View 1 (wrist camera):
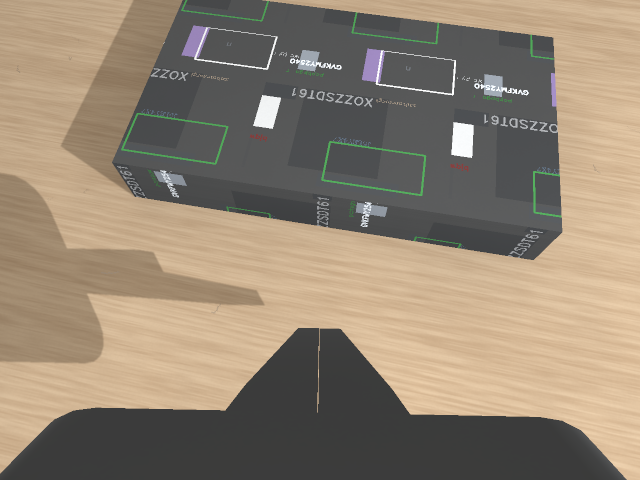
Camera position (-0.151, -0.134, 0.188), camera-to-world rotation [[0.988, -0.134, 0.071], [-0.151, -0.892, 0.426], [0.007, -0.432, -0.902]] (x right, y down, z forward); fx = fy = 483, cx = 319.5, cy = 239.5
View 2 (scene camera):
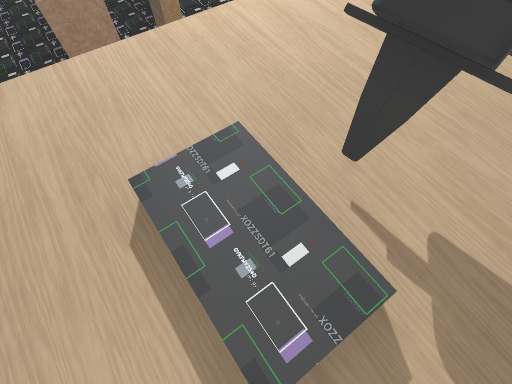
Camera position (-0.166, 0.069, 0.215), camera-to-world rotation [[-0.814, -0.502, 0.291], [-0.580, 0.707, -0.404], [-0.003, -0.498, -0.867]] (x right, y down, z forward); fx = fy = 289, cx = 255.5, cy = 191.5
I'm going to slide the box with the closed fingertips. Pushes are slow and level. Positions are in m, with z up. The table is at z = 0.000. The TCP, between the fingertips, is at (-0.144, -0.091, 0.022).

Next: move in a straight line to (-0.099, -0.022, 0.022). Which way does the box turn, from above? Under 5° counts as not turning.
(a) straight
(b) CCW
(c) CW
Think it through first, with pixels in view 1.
The push goes from (319, 333) to (400, 155).
In view 1, it goes mostly up.
The center of mass is at (347, 115). Projected to the push's height, it's at (348, 102).
The push's line passes right of the center of mass.
Pushing up, right of the center of mass, turns it counterclockwise.
Answer: b
